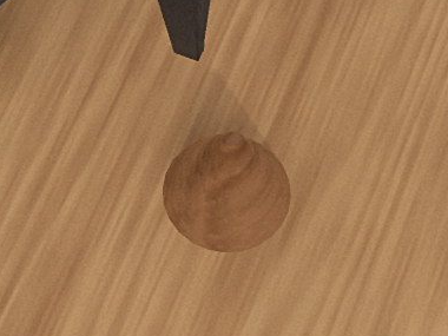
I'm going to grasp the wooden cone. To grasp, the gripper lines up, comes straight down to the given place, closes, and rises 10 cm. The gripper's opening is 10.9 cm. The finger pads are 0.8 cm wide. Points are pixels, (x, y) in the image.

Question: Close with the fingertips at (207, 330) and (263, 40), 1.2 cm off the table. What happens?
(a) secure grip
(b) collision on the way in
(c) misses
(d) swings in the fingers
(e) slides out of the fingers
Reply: a
